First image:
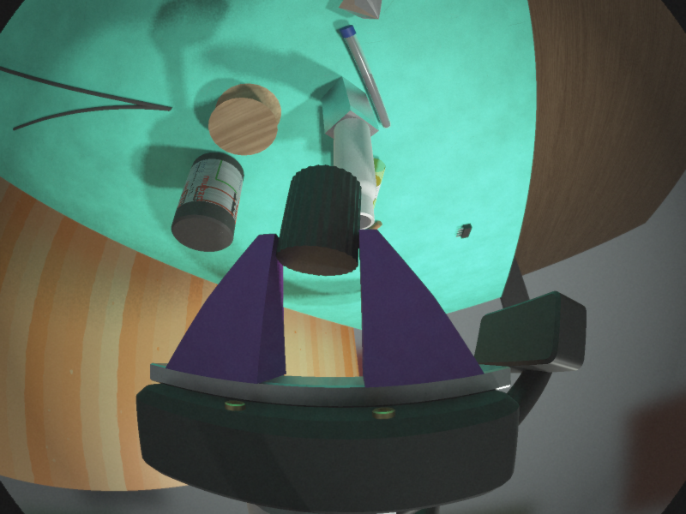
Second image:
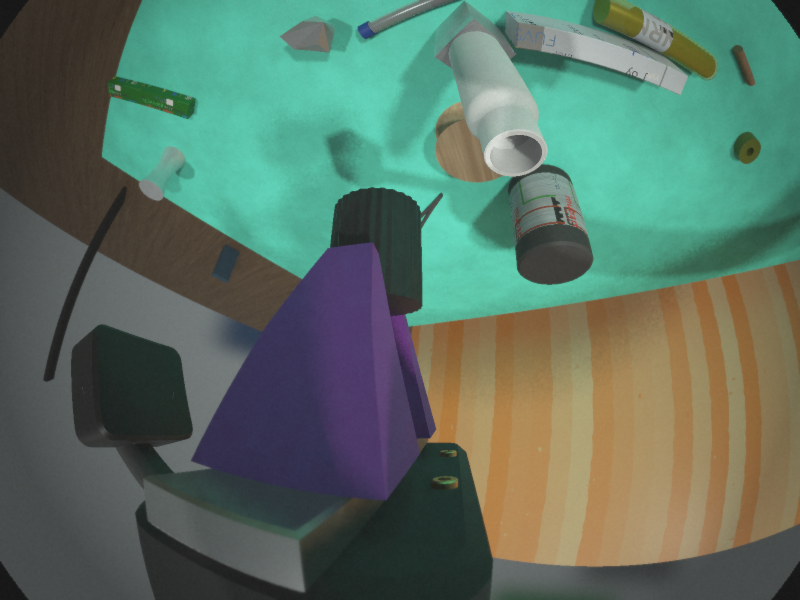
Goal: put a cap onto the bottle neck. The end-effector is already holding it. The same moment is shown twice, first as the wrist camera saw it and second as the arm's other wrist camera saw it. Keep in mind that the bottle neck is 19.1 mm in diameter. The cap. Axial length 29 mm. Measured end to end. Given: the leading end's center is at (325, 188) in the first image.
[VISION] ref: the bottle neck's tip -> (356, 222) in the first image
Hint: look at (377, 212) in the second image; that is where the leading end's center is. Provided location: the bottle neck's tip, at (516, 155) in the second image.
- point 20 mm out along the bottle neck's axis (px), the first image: (358, 257)
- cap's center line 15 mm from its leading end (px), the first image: (321, 223)
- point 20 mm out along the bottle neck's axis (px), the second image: (532, 209)
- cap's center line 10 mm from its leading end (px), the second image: (376, 241)
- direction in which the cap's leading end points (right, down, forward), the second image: [0.01, -0.97, 0.26]
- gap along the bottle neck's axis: 9.3 mm
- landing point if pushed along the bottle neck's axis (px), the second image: (378, 190)
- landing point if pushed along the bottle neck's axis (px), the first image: (326, 170)

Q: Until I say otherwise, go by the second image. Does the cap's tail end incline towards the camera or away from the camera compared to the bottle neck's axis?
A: away

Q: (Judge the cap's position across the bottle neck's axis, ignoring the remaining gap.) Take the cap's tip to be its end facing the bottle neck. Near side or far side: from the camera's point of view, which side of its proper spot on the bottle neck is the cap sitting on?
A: Far side

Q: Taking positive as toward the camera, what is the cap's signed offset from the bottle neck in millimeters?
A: -10.7 mm

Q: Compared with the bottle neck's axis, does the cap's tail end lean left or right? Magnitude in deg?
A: 1° left
